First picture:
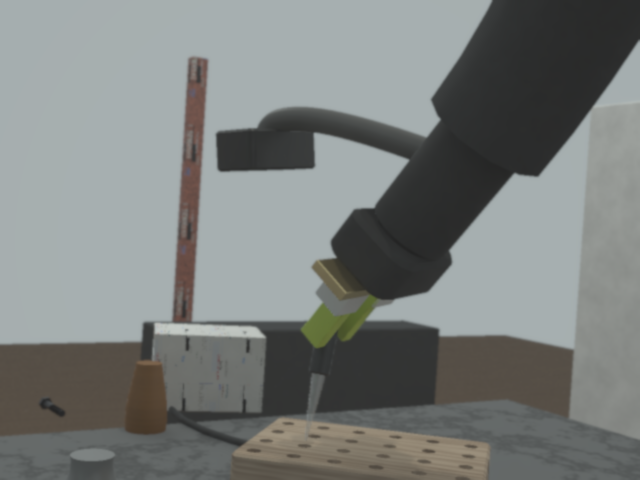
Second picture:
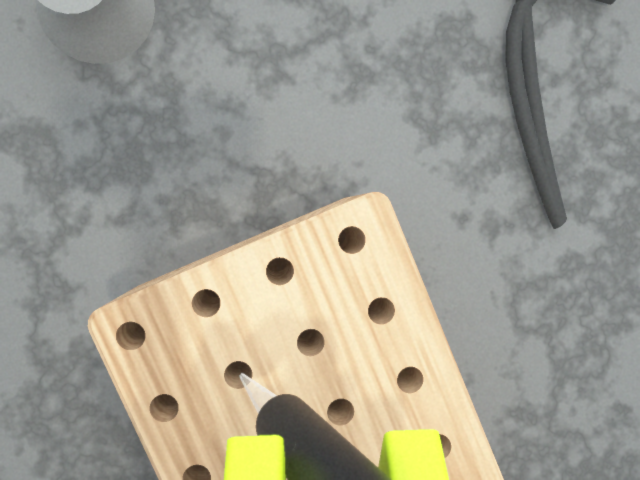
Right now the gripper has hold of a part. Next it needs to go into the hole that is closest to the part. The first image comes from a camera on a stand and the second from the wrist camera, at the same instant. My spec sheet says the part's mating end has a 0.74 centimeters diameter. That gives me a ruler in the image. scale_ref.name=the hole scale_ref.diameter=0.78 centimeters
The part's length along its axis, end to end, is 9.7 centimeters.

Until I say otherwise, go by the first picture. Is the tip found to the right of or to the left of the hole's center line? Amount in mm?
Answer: 0 mm
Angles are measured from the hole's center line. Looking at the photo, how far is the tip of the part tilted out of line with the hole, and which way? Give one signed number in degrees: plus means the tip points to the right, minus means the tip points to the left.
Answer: -8°
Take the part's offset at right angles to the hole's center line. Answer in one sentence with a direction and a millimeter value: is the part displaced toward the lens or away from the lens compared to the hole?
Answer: It is displaced 1 mm away from the lens.
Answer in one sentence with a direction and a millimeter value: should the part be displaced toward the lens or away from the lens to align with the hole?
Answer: It should be displaced 1 mm toward the lens.
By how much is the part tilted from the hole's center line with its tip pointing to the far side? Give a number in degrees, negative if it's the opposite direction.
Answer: -13
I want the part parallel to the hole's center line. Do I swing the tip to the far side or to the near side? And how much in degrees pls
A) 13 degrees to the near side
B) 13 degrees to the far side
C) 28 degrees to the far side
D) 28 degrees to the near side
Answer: B
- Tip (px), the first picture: [305, 440]
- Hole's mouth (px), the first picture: [304, 445]
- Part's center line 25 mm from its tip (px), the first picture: [314, 395]
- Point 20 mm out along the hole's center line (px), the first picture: [306, 409]
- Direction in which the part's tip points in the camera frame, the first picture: [-0.20, 0.96, -0.21]
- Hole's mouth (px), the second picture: [238, 374]
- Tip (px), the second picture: [242, 376]
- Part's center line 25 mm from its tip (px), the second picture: [267, 404]
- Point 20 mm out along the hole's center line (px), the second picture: [234, 399]
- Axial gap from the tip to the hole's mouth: 3 mm
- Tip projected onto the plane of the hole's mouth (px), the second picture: [242, 373]
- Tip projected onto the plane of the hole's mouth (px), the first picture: [305, 445]
